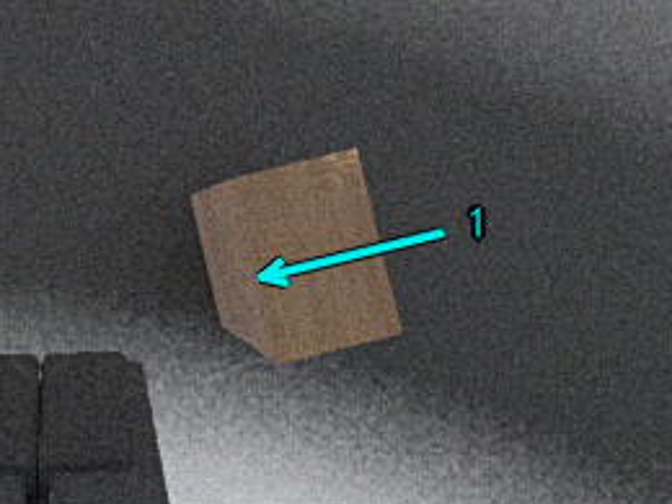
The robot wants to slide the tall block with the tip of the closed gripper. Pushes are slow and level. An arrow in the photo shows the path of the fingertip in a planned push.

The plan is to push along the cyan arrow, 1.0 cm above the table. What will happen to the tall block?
It slides, and turns clockwise by about 35° (seen from above).
